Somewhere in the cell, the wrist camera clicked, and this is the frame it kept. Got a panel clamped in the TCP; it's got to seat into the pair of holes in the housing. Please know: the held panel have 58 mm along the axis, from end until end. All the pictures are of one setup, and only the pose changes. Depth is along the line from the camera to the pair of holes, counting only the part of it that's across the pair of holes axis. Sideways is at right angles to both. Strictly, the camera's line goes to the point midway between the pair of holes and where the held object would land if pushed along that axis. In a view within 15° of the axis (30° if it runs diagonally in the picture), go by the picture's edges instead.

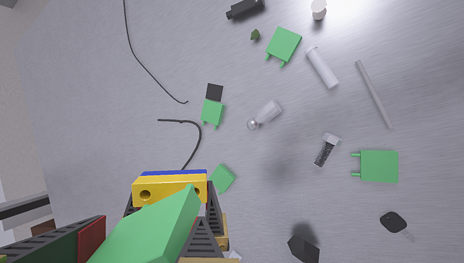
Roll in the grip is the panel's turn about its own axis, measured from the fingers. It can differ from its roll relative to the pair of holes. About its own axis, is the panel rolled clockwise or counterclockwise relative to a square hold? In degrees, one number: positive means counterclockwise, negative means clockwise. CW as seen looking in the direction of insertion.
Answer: +28
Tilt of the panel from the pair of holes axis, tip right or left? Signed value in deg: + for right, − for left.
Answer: +5
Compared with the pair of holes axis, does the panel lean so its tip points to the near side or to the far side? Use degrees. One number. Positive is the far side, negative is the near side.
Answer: -8
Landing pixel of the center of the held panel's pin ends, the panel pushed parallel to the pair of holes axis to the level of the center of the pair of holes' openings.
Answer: (170, 193)

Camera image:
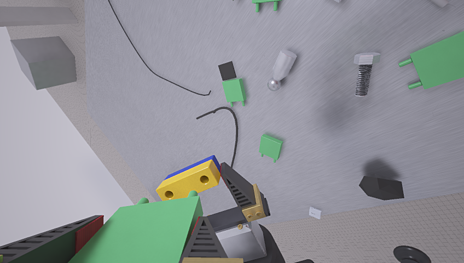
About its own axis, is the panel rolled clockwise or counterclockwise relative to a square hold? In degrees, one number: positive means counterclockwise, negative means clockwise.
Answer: +10
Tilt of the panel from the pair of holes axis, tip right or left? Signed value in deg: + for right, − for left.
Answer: -2
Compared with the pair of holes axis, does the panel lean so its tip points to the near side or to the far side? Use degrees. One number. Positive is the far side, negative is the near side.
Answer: +4
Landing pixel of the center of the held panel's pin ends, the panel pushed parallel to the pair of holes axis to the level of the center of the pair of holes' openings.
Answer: (181, 178)

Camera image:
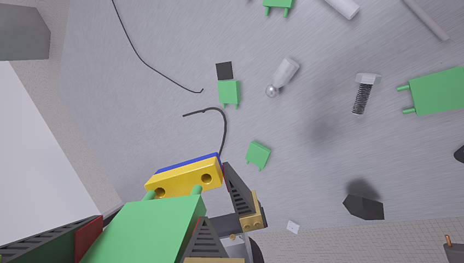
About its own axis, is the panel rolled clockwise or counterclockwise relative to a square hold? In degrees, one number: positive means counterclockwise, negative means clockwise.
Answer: +15
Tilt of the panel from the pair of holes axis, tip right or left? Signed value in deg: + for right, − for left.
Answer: +1
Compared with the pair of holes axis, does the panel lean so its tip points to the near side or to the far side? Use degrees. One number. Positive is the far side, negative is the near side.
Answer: -13
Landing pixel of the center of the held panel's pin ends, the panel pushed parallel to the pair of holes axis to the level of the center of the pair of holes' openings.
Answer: (176, 187)

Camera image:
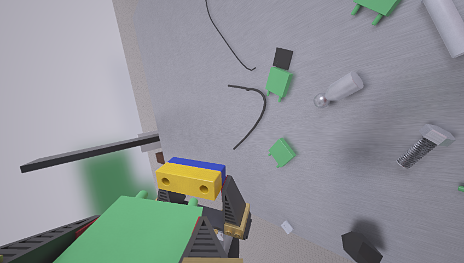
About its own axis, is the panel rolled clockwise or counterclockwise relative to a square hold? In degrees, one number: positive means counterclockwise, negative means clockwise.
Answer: -8
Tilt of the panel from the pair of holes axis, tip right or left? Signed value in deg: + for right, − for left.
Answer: -8
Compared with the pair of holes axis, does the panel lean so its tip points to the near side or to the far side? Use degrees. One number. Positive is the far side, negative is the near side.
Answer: +17
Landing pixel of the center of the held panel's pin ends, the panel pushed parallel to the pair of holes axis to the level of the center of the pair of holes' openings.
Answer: (184, 180)

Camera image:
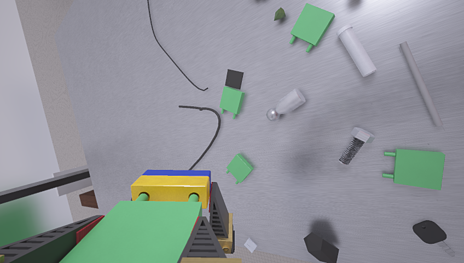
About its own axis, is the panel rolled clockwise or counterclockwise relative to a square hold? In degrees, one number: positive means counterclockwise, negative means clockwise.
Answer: 0
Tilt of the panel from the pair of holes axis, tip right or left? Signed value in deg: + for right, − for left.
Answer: 0
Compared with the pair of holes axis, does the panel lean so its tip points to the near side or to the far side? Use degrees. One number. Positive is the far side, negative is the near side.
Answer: 0
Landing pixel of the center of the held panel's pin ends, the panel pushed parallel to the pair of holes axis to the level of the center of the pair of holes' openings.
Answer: (169, 197)
